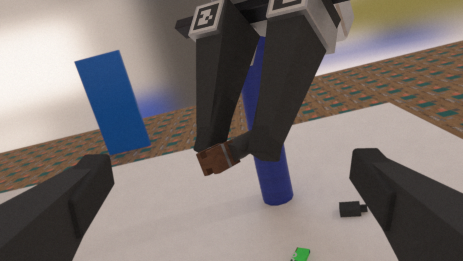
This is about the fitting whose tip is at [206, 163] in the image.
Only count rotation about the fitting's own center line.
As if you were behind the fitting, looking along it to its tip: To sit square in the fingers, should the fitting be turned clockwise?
no
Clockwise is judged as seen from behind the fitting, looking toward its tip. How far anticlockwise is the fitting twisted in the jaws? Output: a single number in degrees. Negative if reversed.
-15
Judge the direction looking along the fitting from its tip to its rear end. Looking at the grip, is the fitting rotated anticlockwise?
yes
